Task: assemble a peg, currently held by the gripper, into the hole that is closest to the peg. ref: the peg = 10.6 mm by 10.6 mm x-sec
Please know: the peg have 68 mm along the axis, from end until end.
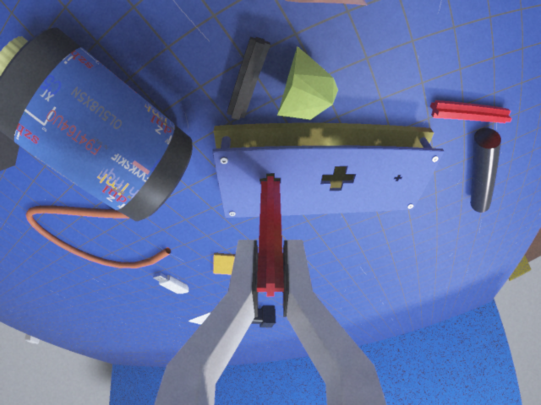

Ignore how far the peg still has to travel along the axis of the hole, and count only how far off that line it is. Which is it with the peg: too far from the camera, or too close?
Too far from the camera, 1.4 mm.
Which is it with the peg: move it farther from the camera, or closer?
Move it closer to the camera, 1.4 mm.
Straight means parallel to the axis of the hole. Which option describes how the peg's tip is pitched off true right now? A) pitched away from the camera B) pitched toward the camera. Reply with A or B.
A
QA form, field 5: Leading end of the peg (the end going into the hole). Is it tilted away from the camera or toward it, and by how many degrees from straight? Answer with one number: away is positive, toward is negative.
8°
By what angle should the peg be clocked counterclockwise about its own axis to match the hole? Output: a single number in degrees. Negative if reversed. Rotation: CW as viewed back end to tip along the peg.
0
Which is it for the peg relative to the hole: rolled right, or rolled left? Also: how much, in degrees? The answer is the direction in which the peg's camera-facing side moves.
0°
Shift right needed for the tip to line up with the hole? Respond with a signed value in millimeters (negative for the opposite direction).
0.1
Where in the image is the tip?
(270, 183)
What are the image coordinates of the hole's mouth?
(270, 180)
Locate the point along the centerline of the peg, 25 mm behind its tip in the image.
(270, 214)
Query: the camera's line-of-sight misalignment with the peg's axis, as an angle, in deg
38
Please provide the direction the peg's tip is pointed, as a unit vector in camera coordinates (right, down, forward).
[0.00, -0.67, 0.74]
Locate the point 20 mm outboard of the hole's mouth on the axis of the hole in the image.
(272, 208)
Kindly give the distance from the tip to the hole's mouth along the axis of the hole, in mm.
0.9
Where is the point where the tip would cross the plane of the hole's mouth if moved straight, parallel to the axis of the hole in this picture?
(270, 182)
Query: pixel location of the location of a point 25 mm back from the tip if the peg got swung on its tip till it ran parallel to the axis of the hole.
(273, 219)
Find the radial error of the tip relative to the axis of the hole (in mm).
1.4
